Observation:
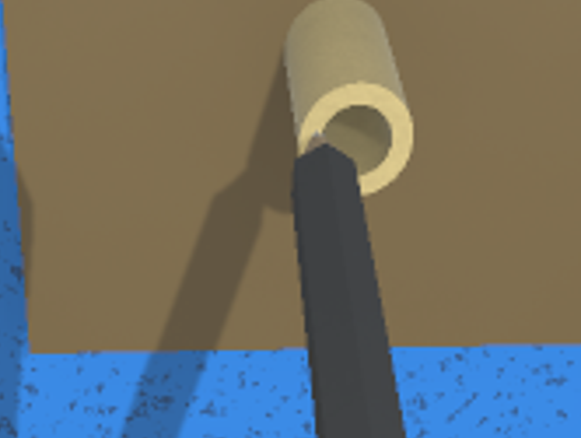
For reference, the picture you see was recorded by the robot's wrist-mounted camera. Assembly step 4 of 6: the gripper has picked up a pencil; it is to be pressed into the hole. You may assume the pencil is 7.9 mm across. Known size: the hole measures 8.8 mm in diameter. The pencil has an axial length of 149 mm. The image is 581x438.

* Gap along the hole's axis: 3.8 mm
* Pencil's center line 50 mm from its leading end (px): (345, 333)
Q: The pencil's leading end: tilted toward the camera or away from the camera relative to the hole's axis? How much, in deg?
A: Away, 1°
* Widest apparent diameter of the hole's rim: 75 px
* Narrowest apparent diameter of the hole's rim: 68 px
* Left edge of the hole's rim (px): (320, 151)
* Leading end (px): (316, 135)
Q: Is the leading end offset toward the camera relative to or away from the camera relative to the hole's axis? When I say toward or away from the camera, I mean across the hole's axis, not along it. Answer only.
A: Toward
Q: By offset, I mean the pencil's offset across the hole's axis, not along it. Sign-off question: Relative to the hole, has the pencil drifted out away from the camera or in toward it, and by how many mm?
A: In toward the camera, 3.6 mm
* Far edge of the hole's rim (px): (362, 175)
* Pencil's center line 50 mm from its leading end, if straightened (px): (353, 341)
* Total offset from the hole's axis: 5.7 mm
